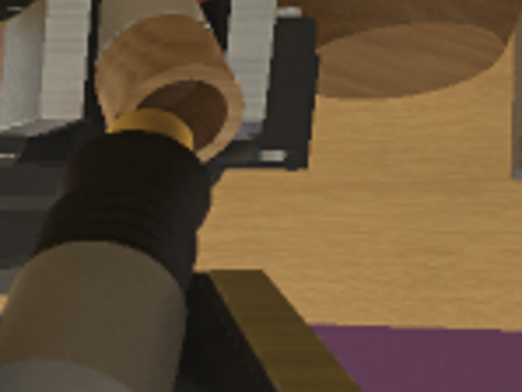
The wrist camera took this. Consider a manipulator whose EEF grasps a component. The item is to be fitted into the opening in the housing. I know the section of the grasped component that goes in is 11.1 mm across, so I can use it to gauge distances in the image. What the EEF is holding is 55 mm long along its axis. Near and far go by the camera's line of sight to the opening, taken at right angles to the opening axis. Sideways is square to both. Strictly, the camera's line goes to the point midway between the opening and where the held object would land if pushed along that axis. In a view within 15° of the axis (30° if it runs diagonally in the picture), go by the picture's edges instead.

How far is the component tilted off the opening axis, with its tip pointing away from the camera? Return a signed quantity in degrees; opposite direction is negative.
13
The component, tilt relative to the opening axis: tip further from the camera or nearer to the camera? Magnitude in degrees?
13° further
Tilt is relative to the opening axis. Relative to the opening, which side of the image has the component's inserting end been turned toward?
Right
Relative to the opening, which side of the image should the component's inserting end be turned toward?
Left
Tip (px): (147, 146)
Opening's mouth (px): (177, 121)
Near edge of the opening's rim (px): (163, 85)
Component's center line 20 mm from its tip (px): (120, 231)
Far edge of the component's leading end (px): (158, 181)
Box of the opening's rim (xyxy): [127, 79, 227, 161]
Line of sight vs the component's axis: 29°
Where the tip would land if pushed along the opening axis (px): (144, 137)
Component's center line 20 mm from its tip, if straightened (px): (182, 244)
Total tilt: 20°
